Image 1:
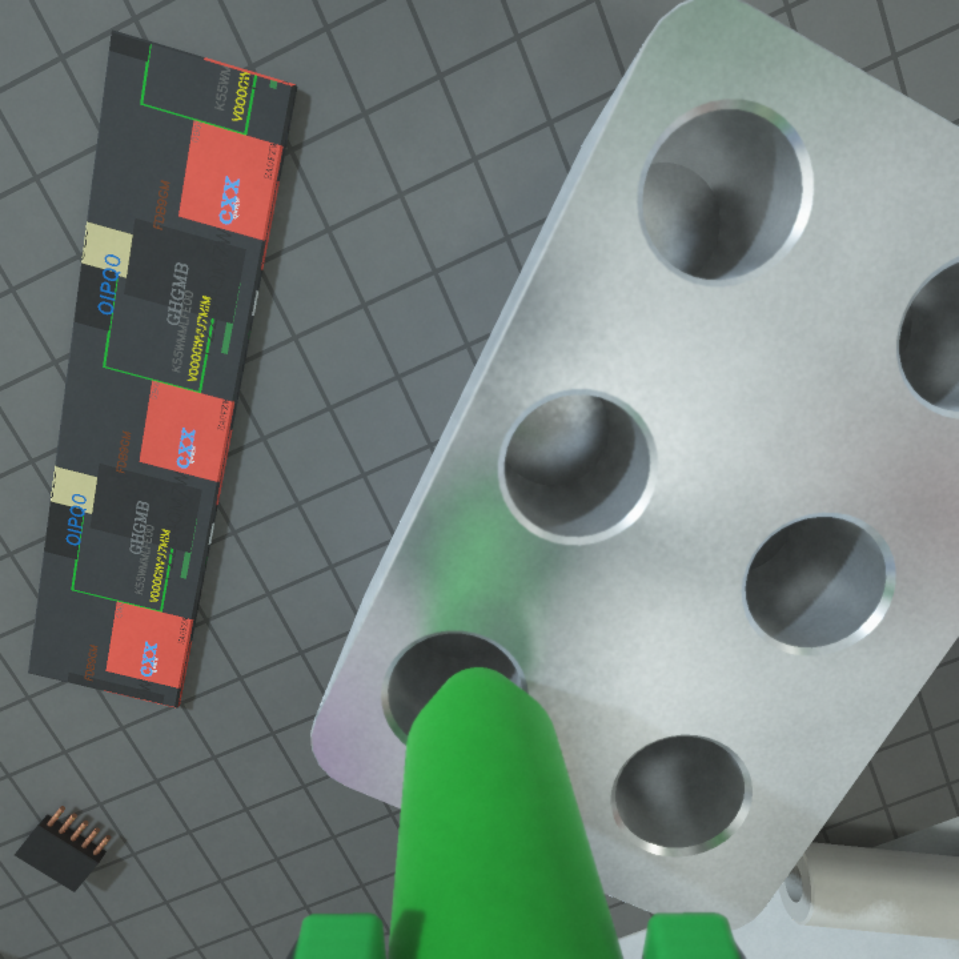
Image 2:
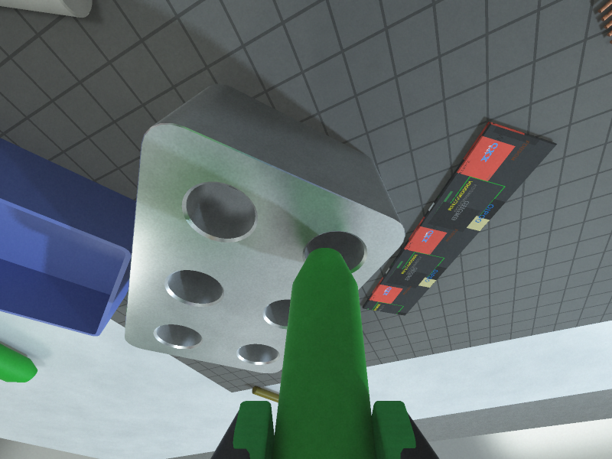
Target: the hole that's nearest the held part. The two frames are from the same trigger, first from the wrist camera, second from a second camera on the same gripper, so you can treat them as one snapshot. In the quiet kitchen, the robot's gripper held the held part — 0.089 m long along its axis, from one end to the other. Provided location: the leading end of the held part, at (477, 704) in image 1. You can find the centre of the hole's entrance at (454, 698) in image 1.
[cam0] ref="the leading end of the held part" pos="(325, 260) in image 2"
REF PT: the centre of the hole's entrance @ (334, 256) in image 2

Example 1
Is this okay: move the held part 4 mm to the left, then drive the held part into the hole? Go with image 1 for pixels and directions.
Not yet. Swing the held part's tail end 3 degrees to the left and 3 degrees away from the viewer, pivoting on its tip. Then make that move, and push it straight in.
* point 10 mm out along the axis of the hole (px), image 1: (452, 734)
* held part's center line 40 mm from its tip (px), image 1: (497, 897)
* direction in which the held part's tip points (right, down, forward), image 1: [-0.06, -0.19, 0.98]
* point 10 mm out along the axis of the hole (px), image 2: (336, 276)
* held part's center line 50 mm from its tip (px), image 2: (323, 420)
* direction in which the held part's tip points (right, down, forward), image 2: [0.05, -0.67, 0.74]
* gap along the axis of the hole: 2 mm
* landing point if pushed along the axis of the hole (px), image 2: (324, 256)
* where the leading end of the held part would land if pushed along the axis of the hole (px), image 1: (477, 697)
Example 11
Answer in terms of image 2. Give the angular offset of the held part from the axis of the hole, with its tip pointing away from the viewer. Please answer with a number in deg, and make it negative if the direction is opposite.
-2
